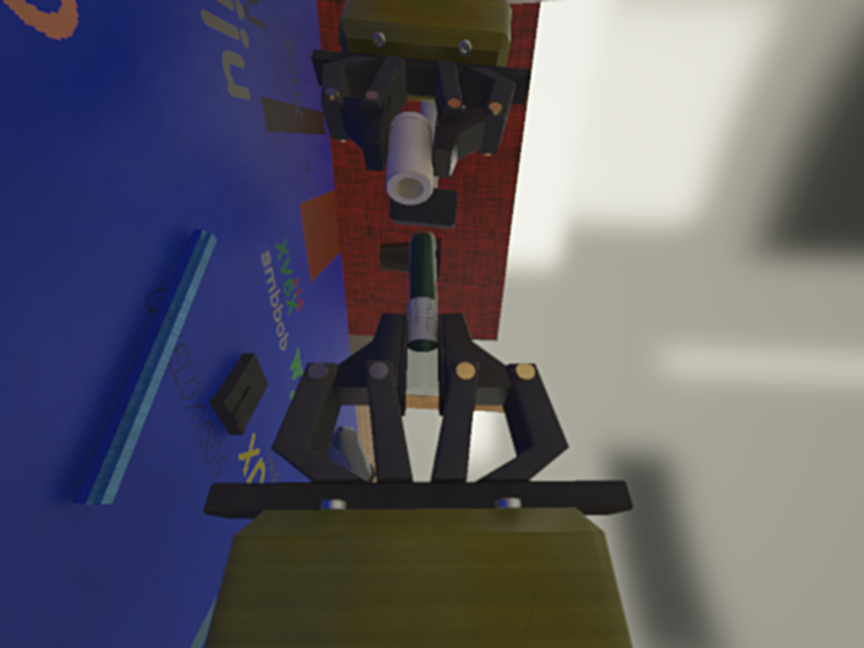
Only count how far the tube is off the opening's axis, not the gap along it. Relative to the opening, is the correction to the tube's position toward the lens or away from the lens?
Toward the lens
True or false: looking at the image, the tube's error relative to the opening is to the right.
True
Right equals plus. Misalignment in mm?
4.7 mm
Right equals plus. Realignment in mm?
-4.7 mm
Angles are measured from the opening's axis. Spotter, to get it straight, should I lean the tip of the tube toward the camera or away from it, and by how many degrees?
Toward the camera, 7°
